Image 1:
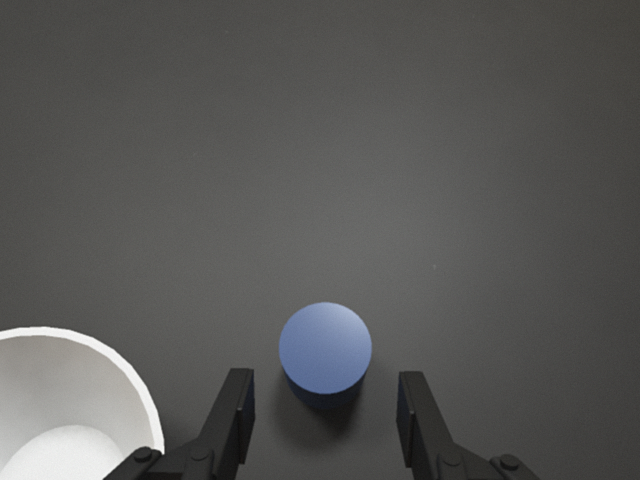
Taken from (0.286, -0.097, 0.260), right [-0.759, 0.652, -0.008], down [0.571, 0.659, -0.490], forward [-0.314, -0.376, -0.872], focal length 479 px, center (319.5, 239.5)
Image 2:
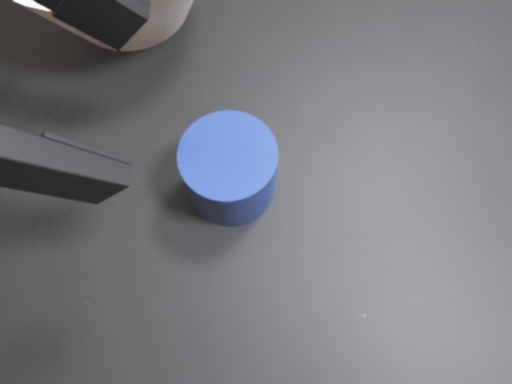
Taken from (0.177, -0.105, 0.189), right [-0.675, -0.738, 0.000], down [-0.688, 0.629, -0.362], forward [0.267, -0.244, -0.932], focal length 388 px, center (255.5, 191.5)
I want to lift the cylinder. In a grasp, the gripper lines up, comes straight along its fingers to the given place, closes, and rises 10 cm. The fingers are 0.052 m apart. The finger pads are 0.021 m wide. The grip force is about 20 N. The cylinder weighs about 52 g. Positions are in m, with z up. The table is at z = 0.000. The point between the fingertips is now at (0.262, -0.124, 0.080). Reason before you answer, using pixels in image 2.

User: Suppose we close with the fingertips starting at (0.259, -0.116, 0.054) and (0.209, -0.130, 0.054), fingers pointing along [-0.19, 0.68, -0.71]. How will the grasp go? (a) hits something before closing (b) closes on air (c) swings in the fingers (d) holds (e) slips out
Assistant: Open fingertips: (135, 154) and (249, 223)
Their height above the table: 0.054 m
Way in: clear.
Between the pads: nothing. They close 0.012 m to the side of it.
Answer: b
